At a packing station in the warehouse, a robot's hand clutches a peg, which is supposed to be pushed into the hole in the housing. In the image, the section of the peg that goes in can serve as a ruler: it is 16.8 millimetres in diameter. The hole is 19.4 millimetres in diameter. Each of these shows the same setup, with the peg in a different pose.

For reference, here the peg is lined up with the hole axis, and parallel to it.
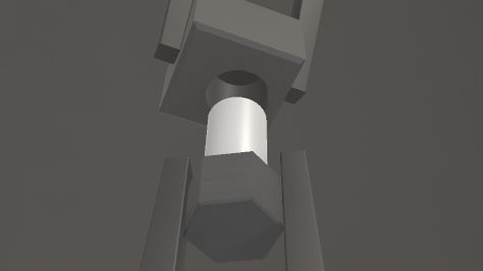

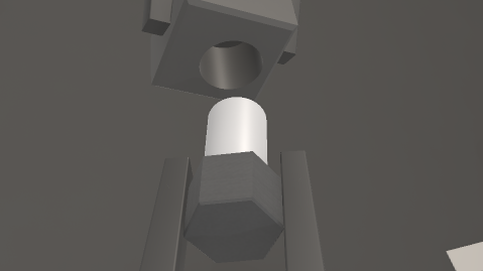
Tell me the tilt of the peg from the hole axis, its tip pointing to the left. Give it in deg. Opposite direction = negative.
-6.1
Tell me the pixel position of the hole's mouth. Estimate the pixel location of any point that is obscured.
(231,65)
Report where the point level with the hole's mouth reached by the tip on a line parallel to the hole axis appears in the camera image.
(231,77)
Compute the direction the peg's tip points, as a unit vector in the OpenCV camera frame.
[0.03, -0.62, 0.78]

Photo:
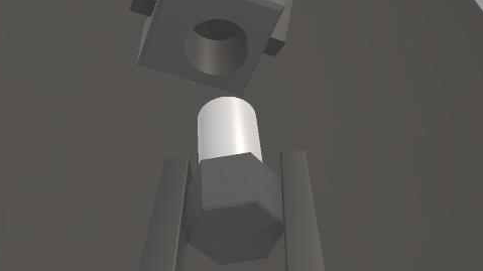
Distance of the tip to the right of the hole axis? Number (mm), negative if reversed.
+3
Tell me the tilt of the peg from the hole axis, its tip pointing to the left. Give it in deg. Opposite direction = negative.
+2.7
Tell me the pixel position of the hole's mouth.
(217,47)
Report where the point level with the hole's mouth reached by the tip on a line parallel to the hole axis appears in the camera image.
(226,83)
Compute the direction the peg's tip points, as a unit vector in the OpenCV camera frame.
[-0.06, -0.64, 0.76]
